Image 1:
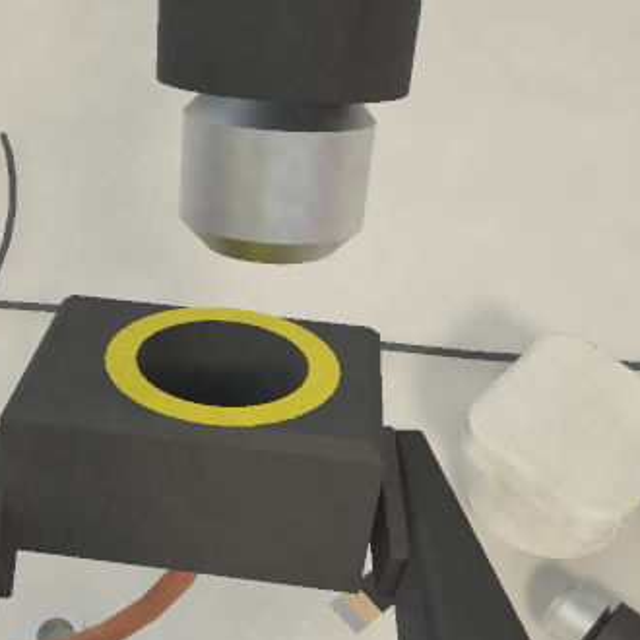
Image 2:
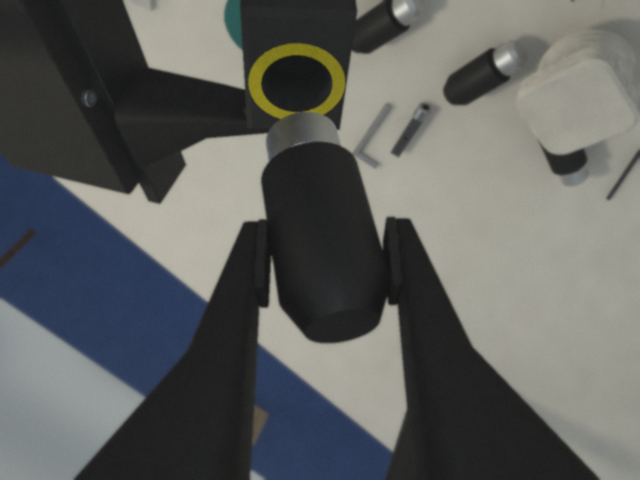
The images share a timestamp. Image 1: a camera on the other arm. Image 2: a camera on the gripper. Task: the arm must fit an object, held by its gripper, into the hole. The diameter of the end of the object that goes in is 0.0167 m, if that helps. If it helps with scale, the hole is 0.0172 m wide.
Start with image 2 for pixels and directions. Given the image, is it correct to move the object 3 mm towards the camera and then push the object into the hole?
Not yet. Tilt the object's back end 7° left, pivoting on its tip. Then make that move, and push it straight in.
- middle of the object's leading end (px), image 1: [268, 245]
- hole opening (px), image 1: [222, 360]
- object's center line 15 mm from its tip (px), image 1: [282, 71]
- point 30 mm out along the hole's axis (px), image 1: [248, 39]
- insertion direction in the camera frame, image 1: [-0.05, 0.81, 0.58]
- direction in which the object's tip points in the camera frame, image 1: [-0.05, 0.88, 0.47]
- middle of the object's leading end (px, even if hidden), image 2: [300, 131]
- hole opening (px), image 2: [297, 85]
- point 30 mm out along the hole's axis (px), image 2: [299, 181]
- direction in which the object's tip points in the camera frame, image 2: [-0.17, -0.82, 0.55]
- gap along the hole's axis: 12 mm
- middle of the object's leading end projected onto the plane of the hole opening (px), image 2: [299, 95]
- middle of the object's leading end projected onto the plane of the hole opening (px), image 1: [256, 361]
